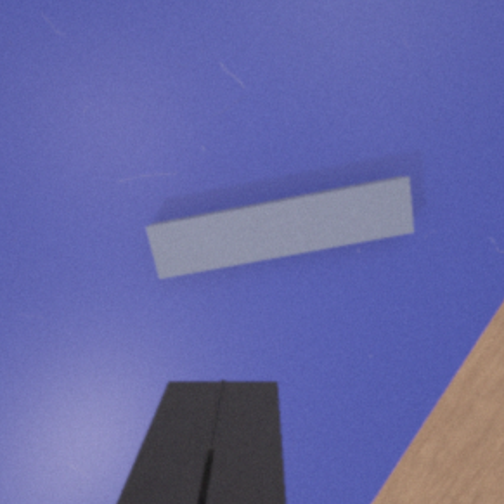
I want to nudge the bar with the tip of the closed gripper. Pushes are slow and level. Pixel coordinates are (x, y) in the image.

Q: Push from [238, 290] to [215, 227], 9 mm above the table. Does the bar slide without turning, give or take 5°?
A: No.
